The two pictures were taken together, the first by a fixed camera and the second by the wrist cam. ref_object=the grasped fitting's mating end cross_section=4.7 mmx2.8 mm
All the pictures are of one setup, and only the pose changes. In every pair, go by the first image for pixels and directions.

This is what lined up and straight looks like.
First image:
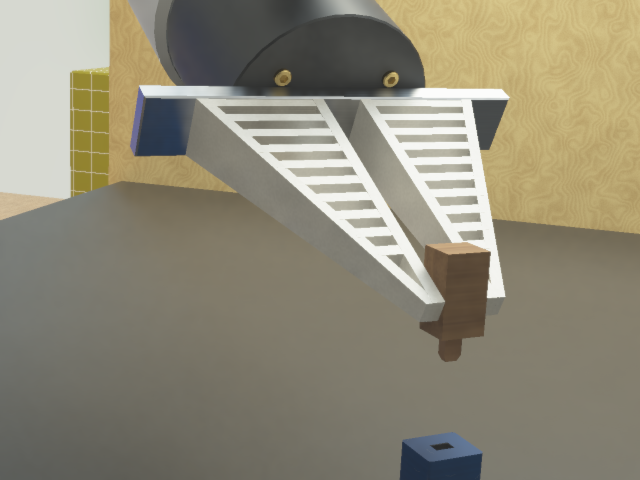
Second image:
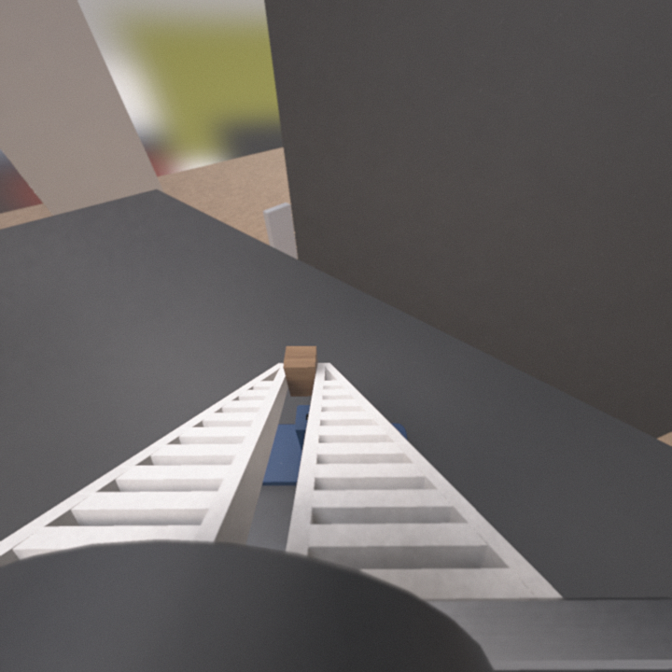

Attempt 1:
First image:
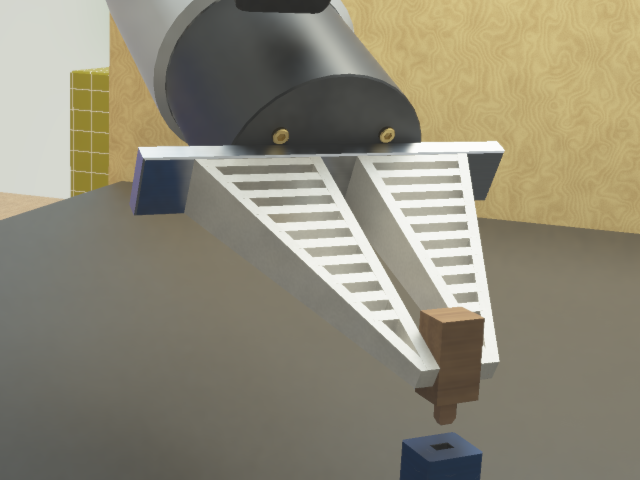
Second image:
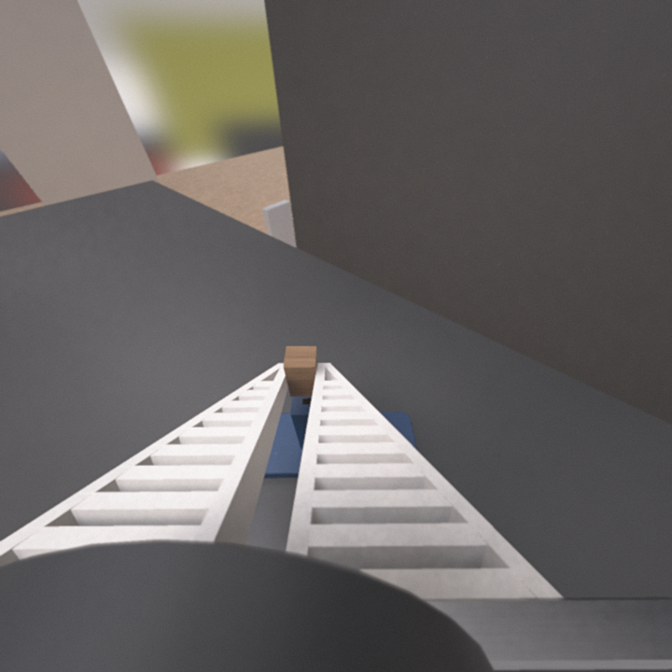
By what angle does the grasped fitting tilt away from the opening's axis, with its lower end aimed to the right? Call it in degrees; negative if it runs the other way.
0

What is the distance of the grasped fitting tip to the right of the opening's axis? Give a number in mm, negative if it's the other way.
+0.1

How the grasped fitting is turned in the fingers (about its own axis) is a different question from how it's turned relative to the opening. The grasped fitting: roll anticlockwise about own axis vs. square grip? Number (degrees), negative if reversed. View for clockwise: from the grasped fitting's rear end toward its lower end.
0

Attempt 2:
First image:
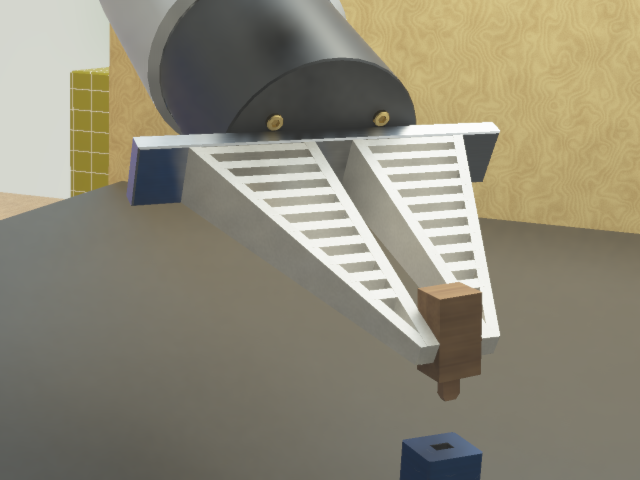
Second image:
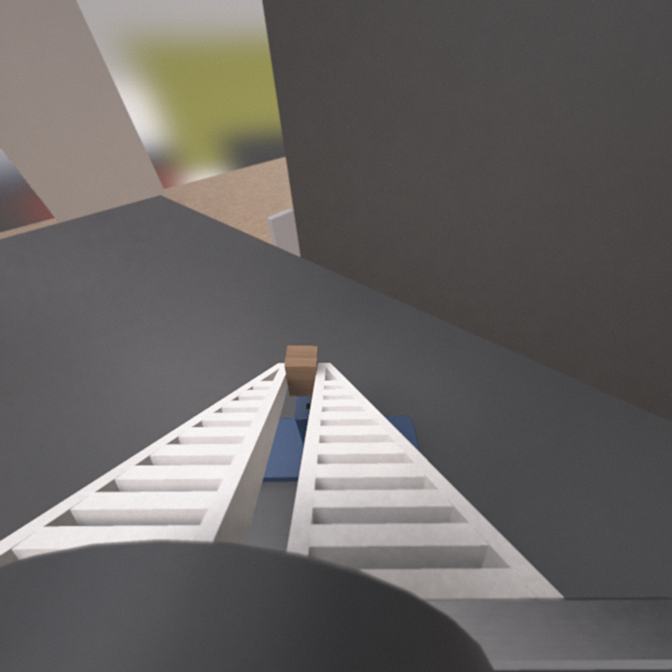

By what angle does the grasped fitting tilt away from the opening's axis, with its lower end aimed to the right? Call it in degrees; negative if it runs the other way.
+4

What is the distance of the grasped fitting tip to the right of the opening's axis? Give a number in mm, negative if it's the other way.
+0.6

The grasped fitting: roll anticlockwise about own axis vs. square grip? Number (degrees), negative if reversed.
0
